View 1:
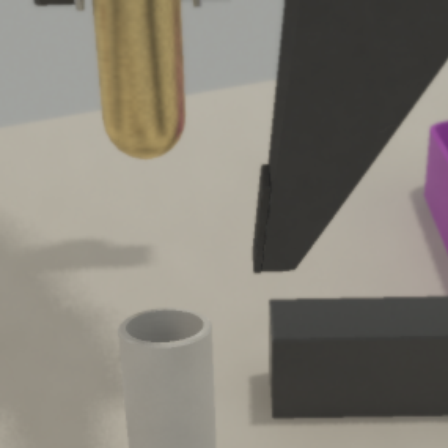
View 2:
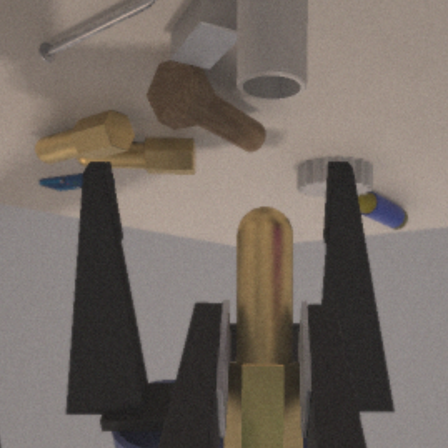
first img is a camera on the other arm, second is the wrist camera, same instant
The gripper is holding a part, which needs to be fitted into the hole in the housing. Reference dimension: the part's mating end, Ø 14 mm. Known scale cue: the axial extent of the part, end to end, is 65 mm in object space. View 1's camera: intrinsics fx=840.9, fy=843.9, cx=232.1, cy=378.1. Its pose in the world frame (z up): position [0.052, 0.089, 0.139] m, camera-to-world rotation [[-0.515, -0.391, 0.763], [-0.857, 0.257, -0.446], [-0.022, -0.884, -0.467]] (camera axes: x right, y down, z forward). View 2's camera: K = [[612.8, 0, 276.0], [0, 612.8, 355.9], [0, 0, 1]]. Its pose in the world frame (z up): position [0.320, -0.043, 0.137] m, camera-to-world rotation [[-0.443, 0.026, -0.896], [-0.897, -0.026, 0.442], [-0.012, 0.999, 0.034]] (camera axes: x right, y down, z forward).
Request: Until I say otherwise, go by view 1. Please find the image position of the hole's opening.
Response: [164, 325]
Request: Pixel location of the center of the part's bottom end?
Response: [146, 157]
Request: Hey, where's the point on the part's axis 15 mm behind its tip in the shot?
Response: [140, 64]
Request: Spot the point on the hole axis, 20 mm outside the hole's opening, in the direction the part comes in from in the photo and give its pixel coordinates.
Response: [158, 220]
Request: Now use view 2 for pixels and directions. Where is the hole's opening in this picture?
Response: [271, 87]
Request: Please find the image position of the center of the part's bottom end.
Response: [265, 207]
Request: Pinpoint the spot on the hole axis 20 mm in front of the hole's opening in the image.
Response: [270, 168]
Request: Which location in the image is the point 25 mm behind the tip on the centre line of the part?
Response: [264, 309]
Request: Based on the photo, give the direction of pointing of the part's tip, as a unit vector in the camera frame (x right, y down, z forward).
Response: [0.01, -1.00, -0.04]
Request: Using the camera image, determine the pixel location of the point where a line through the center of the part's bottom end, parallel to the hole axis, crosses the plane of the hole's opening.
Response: [266, 83]
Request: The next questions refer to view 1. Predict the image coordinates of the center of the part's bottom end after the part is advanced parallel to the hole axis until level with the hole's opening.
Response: [158, 319]
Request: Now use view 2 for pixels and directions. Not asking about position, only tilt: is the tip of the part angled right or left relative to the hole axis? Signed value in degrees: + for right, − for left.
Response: 0
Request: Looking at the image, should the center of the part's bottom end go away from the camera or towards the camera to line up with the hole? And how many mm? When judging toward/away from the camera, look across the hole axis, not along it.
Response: 2.8 mm away
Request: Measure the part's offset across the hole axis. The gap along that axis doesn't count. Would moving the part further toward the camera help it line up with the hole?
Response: No
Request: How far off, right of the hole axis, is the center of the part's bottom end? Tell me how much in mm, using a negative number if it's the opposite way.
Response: -1.3
